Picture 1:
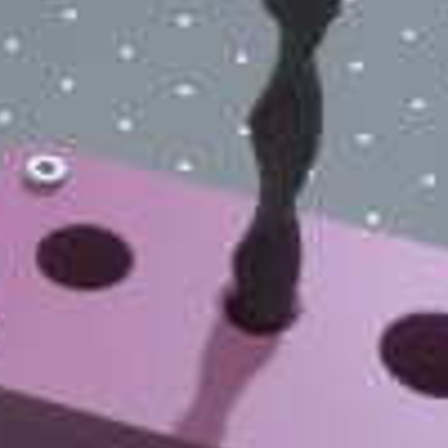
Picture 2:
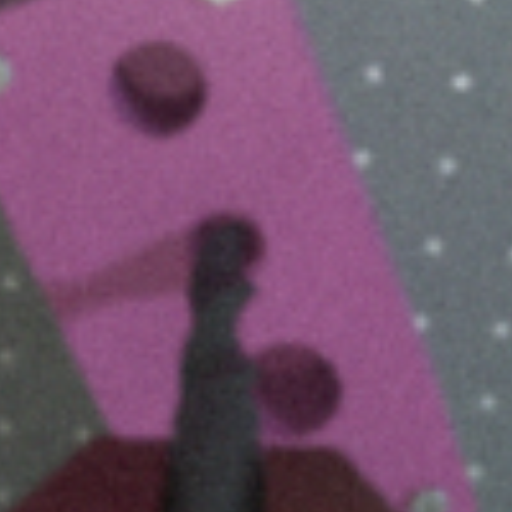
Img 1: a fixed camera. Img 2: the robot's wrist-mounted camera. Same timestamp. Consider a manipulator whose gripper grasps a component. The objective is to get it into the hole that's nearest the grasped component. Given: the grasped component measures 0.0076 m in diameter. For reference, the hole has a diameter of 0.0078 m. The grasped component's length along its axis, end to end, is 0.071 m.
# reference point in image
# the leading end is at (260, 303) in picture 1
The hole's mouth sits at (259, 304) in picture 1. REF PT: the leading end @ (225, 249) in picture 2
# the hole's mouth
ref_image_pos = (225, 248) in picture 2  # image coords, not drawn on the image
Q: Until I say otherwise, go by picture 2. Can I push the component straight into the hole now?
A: Yes. It's lined up and straight, so slide it straight in.
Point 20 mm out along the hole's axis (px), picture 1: (279, 162)
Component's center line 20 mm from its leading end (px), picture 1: (279, 161)
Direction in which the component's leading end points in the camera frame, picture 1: [-0.06, 0.74, 0.67]
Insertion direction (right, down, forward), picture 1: [-0.06, 0.75, 0.66]
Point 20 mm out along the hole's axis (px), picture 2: (222, 322)
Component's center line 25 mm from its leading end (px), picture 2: (220, 345)
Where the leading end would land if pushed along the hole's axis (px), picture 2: (225, 248)
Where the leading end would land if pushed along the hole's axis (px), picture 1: (260, 304)
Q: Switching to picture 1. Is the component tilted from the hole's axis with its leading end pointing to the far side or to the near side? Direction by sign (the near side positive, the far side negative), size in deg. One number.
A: -0.2
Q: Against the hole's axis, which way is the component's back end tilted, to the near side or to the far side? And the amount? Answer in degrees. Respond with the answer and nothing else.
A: 0.2° to the near side
